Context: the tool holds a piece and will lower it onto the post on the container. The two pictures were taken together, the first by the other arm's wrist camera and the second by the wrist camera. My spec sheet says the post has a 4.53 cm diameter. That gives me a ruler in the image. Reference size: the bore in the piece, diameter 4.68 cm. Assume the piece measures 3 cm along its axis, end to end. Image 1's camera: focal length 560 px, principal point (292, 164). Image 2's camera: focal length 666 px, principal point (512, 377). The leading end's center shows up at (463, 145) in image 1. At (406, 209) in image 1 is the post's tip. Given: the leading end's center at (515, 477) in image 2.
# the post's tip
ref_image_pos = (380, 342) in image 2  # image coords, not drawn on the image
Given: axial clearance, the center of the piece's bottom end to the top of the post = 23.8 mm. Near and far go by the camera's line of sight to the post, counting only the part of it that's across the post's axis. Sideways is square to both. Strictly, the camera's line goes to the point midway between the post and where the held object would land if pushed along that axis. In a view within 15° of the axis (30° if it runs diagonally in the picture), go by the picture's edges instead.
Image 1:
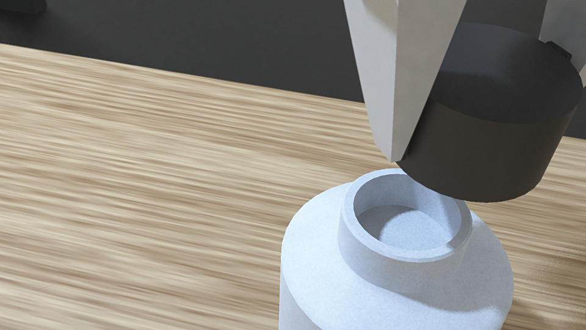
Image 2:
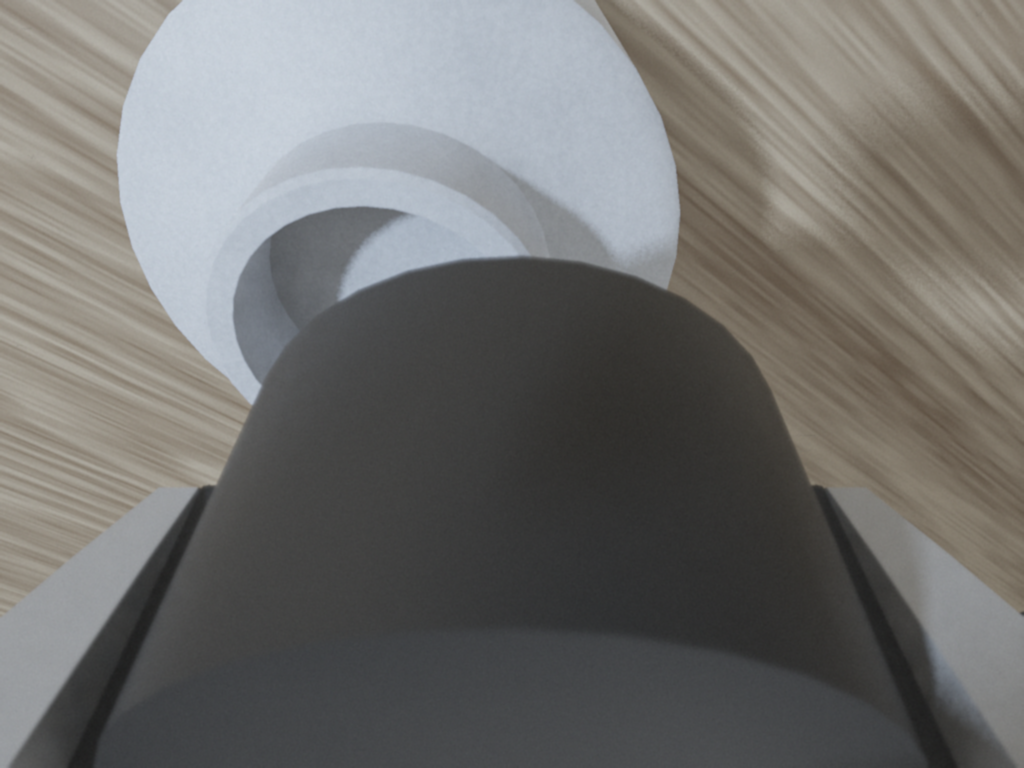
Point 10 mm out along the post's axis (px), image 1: (411, 188)
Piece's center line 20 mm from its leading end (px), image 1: (480, 96)
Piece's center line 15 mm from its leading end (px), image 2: (512, 614)
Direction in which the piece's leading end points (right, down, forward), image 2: [0.02, -0.65, 0.76]
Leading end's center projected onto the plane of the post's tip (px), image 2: (514, 343)
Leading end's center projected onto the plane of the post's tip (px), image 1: (448, 197)

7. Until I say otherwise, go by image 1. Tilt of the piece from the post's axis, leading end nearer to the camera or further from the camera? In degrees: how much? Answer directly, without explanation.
3° further

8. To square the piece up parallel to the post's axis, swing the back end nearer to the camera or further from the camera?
Further

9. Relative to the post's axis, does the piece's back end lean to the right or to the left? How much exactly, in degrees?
1° right

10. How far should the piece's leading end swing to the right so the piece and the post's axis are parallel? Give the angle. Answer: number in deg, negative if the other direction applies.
1

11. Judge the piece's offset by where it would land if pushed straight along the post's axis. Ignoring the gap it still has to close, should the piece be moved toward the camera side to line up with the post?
Yes

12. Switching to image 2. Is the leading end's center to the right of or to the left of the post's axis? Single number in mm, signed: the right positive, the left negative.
17

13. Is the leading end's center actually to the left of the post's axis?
No
